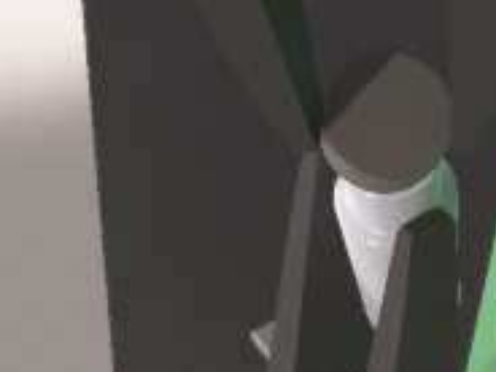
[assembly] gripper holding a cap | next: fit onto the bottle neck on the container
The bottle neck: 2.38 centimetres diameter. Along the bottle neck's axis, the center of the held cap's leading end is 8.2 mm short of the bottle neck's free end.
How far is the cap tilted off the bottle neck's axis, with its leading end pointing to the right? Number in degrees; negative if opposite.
-10

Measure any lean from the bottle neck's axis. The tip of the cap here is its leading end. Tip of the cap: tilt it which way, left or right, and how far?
10° to the right

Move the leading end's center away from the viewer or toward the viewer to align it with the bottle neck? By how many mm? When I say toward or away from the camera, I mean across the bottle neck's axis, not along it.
0.4 mm toward

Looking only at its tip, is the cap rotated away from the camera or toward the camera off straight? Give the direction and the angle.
Away from the camera, 16°

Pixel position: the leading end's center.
(382, 133)

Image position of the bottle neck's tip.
(389, 152)

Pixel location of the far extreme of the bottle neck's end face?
(383, 111)

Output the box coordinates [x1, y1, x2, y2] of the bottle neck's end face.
[340, 110, 438, 196]

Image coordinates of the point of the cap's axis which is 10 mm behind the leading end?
(388, 120)

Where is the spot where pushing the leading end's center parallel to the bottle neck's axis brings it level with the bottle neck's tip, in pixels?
(385, 151)

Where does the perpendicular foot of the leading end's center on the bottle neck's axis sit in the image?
(387, 134)

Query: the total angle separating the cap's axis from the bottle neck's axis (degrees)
18
